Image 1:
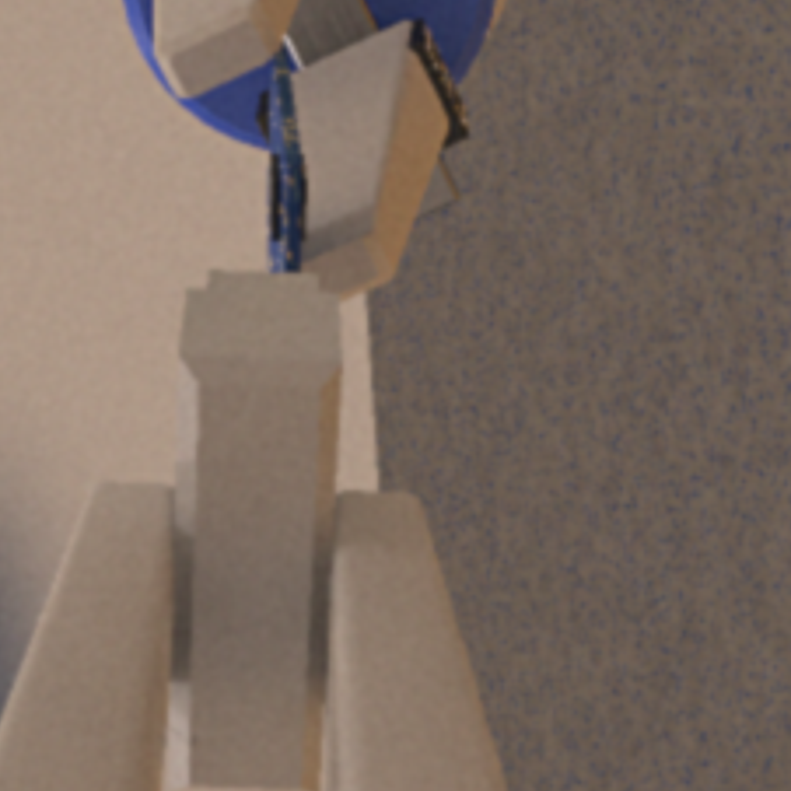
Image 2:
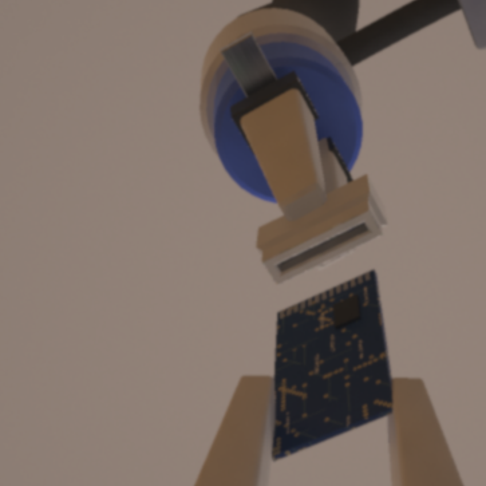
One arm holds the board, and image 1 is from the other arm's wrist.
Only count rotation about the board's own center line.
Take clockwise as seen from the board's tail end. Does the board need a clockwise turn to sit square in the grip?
yes
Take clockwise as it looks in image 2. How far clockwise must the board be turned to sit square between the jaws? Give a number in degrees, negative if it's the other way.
28
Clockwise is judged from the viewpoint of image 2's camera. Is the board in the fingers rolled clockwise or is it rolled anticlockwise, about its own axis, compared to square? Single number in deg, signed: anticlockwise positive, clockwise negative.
28
